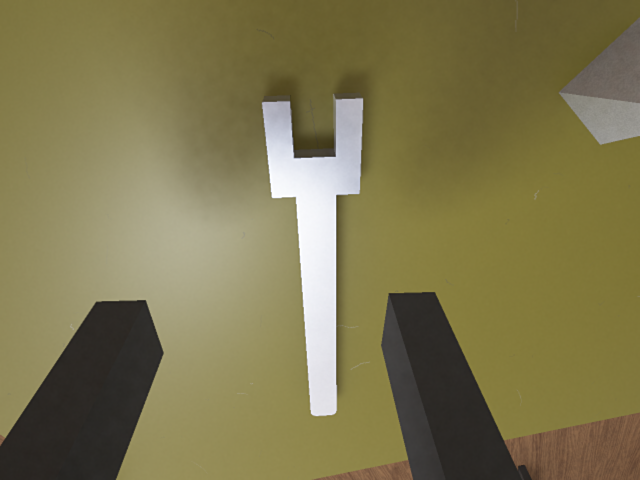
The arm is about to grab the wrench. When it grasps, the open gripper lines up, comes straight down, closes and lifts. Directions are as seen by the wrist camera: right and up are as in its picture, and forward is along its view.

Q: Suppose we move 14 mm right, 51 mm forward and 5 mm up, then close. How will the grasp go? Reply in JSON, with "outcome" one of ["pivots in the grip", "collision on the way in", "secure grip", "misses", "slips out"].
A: {"outcome": "secure grip"}

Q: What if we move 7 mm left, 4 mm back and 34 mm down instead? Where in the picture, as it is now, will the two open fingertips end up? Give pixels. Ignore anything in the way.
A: (124, 450) and (362, 439)

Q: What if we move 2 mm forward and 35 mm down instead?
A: (158, 441) and (383, 431)

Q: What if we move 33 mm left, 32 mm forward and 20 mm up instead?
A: (107, 254) and (286, 250)
